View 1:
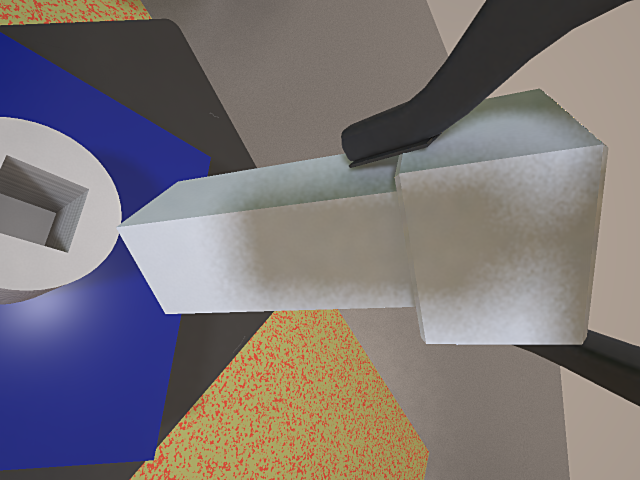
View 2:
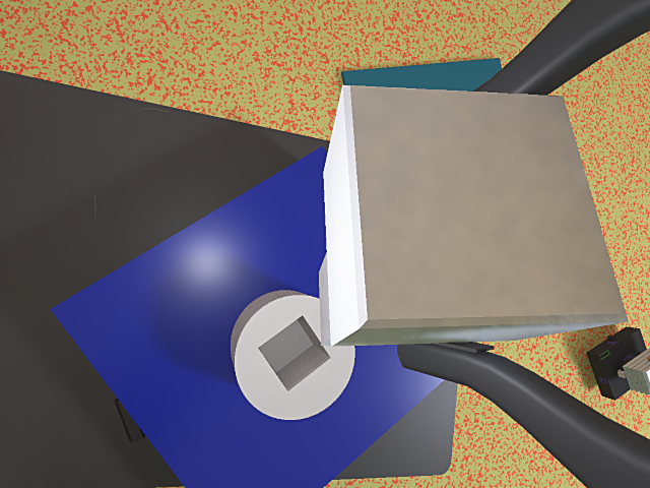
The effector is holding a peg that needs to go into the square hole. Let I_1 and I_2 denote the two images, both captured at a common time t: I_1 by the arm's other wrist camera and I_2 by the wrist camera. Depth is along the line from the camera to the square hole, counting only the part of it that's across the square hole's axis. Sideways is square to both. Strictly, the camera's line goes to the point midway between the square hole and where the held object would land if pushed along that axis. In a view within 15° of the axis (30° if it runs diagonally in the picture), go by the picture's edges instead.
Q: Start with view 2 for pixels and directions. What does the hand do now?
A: Swing the peg's tail end 10° to the right and 17° toward the bottom of the picture, pivoting on its tip. Turn it 35° anticlockwise, as seen from its tail end. Move the peg 0.0090 m to the left and 0.0315 m toward the bottom of the picture. Then slide it straight in.
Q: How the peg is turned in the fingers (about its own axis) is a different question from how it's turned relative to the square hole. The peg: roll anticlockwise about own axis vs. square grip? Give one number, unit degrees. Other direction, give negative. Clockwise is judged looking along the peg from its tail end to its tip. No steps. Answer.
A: 1
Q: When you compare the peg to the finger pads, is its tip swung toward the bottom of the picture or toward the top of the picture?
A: down
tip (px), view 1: (172, 244)
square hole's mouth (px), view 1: (38, 205)
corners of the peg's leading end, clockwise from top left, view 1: (115, 227), (177, 181), (212, 257), (165, 314)
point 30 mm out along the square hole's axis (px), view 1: (69, 179)
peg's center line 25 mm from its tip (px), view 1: (247, 237)
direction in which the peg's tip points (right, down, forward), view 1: [-0.94, 0.09, 0.33]
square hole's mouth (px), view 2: (295, 353)
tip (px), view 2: (355, 307)
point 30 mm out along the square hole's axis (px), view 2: (309, 367)
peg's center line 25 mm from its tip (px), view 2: (369, 294)
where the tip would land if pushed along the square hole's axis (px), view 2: (311, 294)
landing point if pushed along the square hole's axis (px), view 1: (78, 283)
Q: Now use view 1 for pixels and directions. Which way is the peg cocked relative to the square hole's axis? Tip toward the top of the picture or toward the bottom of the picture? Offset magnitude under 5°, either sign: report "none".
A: up
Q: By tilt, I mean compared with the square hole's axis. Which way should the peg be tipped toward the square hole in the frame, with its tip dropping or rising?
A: dropping
